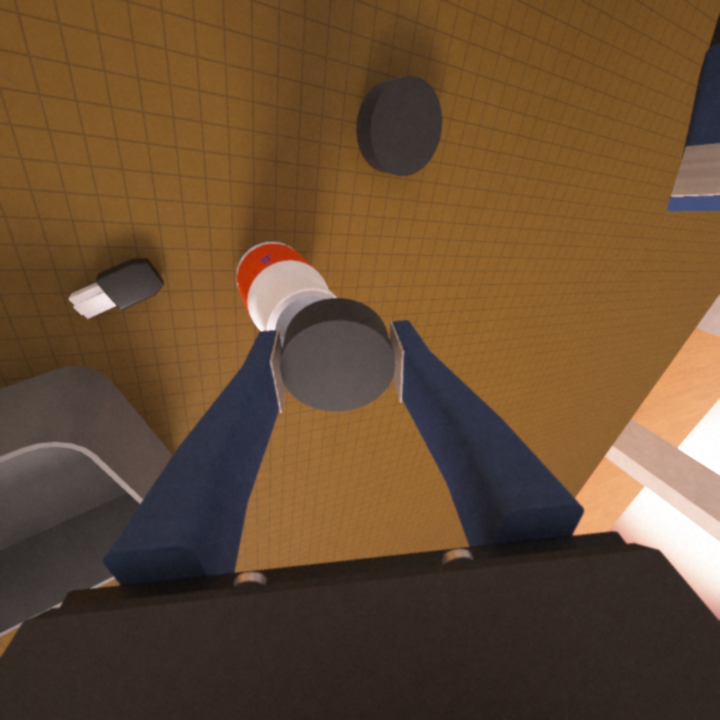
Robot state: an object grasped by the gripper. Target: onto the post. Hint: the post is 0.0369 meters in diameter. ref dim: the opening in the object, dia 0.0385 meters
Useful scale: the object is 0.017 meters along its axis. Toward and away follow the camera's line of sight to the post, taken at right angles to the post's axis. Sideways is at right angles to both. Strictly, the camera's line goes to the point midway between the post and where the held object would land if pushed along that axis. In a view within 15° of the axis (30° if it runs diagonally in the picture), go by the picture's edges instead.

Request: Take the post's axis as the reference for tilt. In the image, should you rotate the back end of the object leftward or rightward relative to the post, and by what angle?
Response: Rightward, 19°
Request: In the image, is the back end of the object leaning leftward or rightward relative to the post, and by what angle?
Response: Leftward, 19°
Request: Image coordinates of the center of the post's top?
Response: [308, 328]
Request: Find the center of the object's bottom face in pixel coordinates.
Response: [336, 344]
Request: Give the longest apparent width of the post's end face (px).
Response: 79
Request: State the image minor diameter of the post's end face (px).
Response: 67
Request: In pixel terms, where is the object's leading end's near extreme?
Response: [310, 303]
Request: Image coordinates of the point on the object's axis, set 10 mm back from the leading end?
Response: [337, 359]
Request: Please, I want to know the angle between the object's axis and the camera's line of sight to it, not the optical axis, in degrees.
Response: 34
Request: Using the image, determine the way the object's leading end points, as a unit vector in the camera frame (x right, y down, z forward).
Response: [-0.07, -0.59, 0.80]
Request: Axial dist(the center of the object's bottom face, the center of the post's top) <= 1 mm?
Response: no
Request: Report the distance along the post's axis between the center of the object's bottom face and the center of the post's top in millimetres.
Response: 19 mm
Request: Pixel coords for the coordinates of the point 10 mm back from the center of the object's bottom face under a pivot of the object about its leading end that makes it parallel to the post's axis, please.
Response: [346, 357]
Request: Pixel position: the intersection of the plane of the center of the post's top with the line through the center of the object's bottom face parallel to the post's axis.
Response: [321, 324]
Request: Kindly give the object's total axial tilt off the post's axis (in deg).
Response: 21
